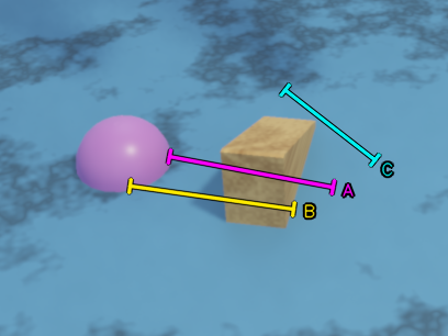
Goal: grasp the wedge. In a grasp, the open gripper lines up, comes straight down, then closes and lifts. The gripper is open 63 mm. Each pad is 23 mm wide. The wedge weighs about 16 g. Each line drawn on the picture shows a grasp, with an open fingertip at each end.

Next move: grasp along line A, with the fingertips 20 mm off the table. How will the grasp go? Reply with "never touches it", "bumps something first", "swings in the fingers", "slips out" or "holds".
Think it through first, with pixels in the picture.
Open fingertips: [169, 156] and [333, 187]
Way in: clear.
The fingers overlap it by 12 mm from their tips.
Width at the pads: 23 mm
Once gripped, the pads press on it head-on.
Weight: about 16 g
Center of mass: [268, 162], 18 mm horizontally from the middle of where it's gripped
The pads can hold that.
Answer: holds
